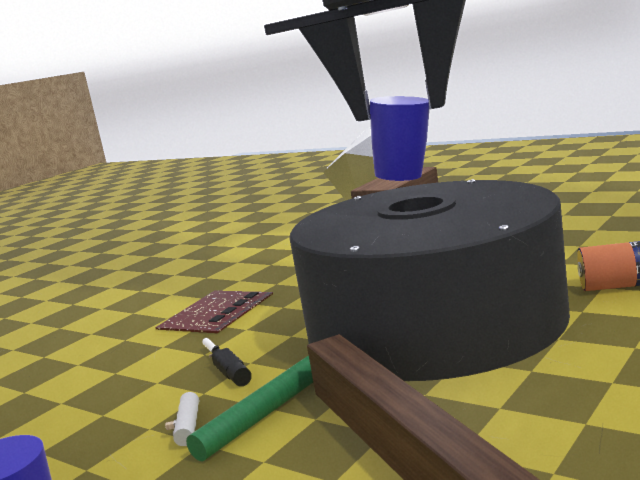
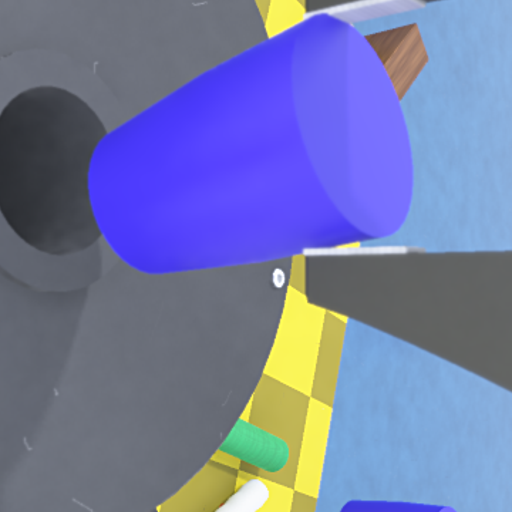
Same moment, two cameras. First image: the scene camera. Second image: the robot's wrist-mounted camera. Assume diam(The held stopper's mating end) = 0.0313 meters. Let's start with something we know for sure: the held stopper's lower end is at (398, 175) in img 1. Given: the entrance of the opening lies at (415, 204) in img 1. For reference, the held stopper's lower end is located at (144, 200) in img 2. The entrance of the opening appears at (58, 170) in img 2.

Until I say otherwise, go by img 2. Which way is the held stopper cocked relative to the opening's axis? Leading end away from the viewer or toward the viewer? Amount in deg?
toward, 3 degrees
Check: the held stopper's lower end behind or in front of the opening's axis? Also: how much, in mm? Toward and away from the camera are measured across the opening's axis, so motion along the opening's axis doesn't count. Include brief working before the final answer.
Img 2: leading end at (144, 200), opening at (58, 170)
Img 1: leading end at (398, 175), opening at (415, 204)
Let g be the gap along the axis, d the offset away from img 2's camera, and s the offset downward in img 2
s ≈ 7.6 mm
In img 2 it looks 13.8 mm out along the axis: 0.66 g + 0.75 d - 0.03 s = 13.8
In img 1 it looks 17.7 mm out along the axis: 0.97 g - 0.23 d = 17.7
Solving: g = 18.8 mm, d = 2.2 mm
Final answer: behind, 2.2 mm
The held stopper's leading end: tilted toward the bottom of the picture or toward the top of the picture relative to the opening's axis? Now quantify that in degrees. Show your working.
Leading end at (144, 200)
30 mm back along its center line: (286, 149)
If it were straight, that would be at (287, 181)
The difference has a component of 31.0 px toward the top of the picture
At about 6.62 px/mm, that's 31.0 / 6.62 = 4.7 mm
Its back end leans asin(4.7 / 30) = 9° that way, so its leading end points toward the bottom of the picture
Final answer: down, 9 degrees
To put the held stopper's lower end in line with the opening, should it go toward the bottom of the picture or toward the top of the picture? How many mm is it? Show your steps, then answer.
Leading end at (144, 200), opening at (58, 170)
Gap along the axis ≈ 18.7 mm
Pushed straight in, it lands at (72, 209)
Its miss has a component of 40.7 px toward the bottom of the picture
Scale that way ≈ 5.33 px/mm
Offset = 40.7 / 5.33 = 7.6 mm
Final answer: up, 7.6 mm
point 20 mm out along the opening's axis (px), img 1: (411, 170)
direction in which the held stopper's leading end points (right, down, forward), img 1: [0.01, 0.95, 0.32]
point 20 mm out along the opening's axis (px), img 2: (134, 156)
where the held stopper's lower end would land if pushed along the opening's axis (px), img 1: (402, 206)
